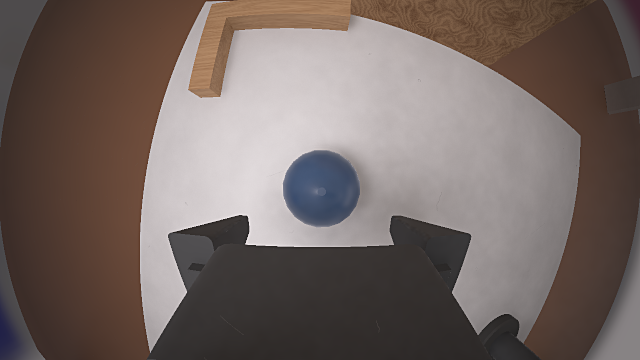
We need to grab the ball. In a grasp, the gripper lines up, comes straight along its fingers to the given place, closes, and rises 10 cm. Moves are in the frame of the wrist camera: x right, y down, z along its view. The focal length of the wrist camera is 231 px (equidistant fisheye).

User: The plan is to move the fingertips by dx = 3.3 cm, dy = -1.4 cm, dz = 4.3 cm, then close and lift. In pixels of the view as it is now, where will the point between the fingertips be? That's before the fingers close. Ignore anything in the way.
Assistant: (361, 196)

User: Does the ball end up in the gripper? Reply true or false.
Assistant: false

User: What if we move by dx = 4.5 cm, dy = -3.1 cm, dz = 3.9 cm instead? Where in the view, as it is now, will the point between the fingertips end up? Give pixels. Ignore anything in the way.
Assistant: (377, 174)

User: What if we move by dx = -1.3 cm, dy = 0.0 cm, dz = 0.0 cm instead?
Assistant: (297, 224)

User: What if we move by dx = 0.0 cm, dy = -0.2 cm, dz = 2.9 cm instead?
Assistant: (319, 214)

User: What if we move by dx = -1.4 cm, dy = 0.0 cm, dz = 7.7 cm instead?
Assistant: (304, 208)

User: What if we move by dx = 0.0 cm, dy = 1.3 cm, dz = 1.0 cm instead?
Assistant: (319, 241)

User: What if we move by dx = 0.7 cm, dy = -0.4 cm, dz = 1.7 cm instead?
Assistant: (330, 214)

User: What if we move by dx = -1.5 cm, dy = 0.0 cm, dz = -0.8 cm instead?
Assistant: (292, 227)

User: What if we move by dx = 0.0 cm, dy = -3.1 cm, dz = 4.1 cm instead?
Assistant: (319, 174)
